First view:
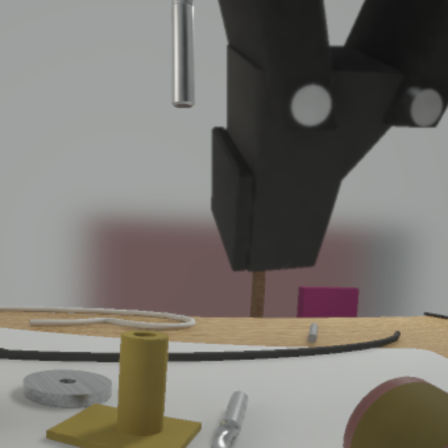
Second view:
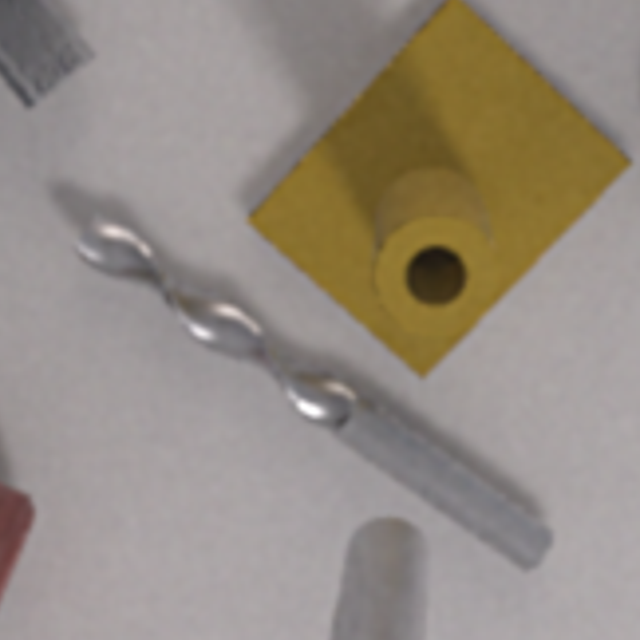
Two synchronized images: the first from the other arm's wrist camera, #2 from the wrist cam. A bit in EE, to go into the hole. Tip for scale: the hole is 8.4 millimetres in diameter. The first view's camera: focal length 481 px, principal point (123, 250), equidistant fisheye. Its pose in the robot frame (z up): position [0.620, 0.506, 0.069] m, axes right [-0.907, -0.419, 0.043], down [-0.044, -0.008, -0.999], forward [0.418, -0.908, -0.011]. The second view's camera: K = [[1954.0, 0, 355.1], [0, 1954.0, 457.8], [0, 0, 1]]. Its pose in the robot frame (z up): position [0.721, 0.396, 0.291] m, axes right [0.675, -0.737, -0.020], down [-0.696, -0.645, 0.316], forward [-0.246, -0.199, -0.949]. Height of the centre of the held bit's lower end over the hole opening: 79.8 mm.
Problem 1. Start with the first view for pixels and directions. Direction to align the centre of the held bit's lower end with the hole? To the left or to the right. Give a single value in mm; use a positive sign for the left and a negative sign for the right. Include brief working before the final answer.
Leading end at (183, 106), hole at (144, 334)
Gap along the axis ≈ 79.8 mm
Pushed straight in, it lands at (174, 337)
Its miss has a component of 29.3 px to the right
Scale that way ≈ 2.9 px/mm
Offset = 29.3 / 2.9 = 10.1 mm
So: 10.1
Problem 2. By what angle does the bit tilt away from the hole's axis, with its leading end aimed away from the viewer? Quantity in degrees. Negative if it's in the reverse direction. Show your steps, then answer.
If it were straight, the bit would be seen about 107° from end-on
It's seen about 104° from end-on
Its tail end leans 107 - 104 = 3° toward the viewer, so its leading end points away from the viewer
So: 3
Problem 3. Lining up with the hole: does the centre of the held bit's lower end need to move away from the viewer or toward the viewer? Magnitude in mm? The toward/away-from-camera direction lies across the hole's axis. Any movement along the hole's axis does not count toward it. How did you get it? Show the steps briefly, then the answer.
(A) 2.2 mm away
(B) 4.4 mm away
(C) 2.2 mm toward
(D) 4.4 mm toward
The first view: leading end at (183, 106), hole at (144, 334)
The second view: leading end at (388, 554), hole at (435, 276)
Let g be the gap along the axis, d the offset away from the first view's camera, and s the offset to the right in the first view
s ≈ 10.1 mm
In the first view it looks 78.0 mm out along the axis: 0.98 g + 0.18 d - 0.01 s = 78.0
In the second view it looks -6.7 mm across the axis (right is positive): 0.88 d - 0.47 s = -6.7
Solving: g = 80.1 mm, d = -2.2 mm
So: A
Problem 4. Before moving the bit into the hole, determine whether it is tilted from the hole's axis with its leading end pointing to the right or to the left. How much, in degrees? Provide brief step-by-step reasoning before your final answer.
Leading end at (183, 106)
30 mm back along its center line: (182, 27)
If it were straight, that would be at (184, 29)
The difference has a component of 1.7 px to the left
At about 2.77 px/mm, that's 1.7 / 2.77 = 0.6 mm
Its tail end leans asin(0.6 / 30) = 1° that way, so its leading end points to the right
So: 1 degree right
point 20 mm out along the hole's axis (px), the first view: (147, 277)
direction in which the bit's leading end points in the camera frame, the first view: [-0.02, 1.00, 0.06]
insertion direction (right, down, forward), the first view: [-0.04, 1.00, 0.01]
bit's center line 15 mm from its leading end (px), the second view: (381, 610)
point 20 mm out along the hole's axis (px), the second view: (439, 313)
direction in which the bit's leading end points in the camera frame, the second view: [0.06, -0.28, 0.96]
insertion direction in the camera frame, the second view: [0.02, -0.32, 0.95]
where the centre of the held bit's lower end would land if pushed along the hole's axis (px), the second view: (391, 338)
